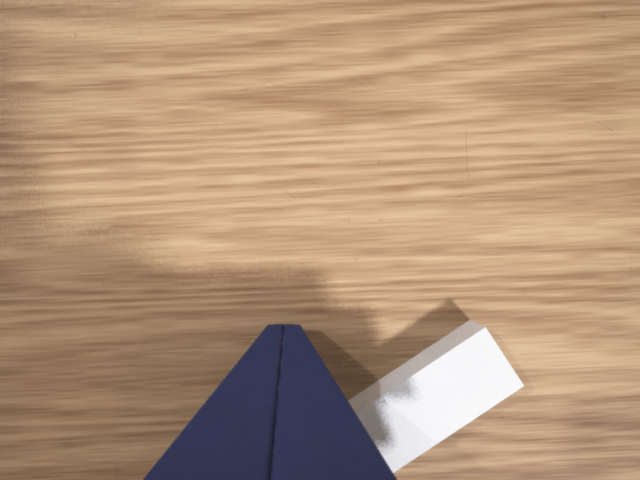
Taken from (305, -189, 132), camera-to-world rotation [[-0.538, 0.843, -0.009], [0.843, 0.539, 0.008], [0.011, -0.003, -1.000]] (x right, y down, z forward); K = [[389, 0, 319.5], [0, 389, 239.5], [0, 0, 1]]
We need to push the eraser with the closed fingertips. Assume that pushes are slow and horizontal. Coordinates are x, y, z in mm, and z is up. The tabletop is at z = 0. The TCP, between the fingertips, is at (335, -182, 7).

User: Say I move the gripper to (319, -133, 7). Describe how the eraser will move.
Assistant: It slides, and turns clockwise by about 25° (seen from above).

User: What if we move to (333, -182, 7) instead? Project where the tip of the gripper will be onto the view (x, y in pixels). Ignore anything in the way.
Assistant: (287, 325)
